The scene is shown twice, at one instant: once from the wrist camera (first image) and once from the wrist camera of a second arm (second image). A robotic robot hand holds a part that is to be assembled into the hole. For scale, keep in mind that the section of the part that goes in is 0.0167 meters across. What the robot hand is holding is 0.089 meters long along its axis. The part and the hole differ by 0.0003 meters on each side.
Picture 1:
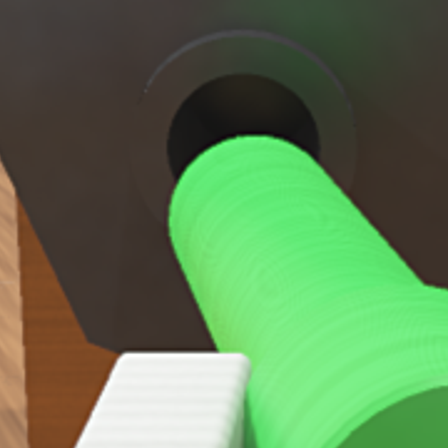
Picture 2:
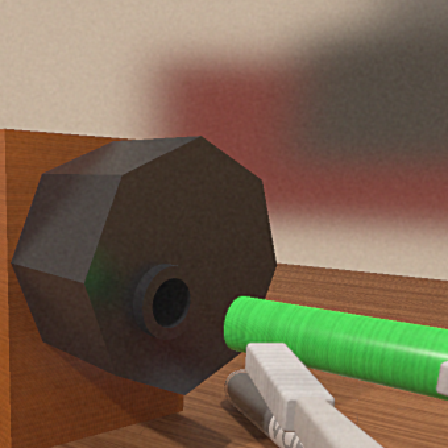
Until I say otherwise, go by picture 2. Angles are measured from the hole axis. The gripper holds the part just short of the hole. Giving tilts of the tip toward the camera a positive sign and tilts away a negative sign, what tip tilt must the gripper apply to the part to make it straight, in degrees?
-9°
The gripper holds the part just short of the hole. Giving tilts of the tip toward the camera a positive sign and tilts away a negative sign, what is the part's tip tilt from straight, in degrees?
+9°
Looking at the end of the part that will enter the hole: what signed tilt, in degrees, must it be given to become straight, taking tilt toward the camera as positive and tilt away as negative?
-9°
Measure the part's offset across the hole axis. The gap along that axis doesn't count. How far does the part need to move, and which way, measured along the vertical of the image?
1 mm toward the top
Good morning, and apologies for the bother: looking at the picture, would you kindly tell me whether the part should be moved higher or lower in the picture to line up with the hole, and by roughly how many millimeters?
Higher, by 1 mm
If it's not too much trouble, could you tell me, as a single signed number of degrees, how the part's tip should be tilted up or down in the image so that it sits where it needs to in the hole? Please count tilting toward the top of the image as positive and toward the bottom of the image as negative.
+3°
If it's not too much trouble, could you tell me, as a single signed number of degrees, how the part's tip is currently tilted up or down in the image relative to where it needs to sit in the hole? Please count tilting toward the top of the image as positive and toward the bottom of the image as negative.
-3°
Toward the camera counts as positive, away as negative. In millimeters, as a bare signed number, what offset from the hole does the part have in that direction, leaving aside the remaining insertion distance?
-2
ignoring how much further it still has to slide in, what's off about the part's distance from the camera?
it's too far
